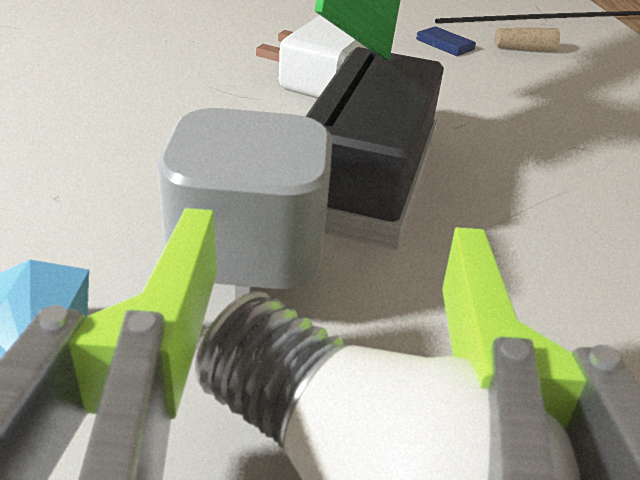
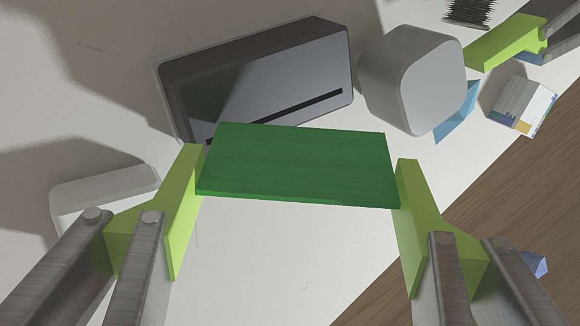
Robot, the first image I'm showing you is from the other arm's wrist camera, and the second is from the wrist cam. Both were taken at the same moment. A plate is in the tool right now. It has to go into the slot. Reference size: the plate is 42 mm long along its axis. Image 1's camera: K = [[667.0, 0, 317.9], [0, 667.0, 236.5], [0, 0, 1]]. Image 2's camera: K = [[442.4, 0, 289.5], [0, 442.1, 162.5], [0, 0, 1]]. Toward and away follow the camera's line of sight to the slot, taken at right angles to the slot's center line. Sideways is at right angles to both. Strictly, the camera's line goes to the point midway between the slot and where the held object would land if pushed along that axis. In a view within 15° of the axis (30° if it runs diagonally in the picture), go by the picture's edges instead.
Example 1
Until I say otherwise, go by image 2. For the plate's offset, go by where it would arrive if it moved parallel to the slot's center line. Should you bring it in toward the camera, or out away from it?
In toward the camera
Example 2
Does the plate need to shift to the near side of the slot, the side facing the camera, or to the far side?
near
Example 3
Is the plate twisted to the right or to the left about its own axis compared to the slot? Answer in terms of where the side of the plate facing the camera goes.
right
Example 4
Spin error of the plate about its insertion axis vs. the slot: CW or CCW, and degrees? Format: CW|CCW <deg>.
CW 11
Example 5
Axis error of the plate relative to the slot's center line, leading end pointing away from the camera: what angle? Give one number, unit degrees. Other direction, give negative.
+18
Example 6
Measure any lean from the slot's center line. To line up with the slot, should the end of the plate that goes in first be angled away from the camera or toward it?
toward
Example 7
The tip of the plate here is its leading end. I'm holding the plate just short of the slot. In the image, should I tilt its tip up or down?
Down
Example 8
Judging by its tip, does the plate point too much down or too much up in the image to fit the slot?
up
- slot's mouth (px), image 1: (353, 85)
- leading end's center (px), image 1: (356, 39)
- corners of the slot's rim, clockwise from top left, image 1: (370, 52), (377, 54), (332, 126), (324, 125)
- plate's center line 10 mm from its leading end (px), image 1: (362, 8)
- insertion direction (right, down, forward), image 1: [-0.07, 0.79, 0.60]
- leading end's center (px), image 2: (301, 129)
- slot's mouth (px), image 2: (278, 114)
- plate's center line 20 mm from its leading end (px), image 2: (299, 159)
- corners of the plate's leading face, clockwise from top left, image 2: (220, 120), (383, 132), (382, 137), (220, 126)
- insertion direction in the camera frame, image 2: [-0.47, -0.42, 0.78]
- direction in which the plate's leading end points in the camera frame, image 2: [0.05, -0.59, 0.81]
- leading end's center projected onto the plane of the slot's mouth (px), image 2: (281, 114)
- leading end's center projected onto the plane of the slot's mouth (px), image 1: (351, 87)
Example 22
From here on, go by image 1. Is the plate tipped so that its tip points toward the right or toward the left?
Its tip points toward the left.
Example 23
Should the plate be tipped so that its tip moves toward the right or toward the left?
Its tip should move toward the right.
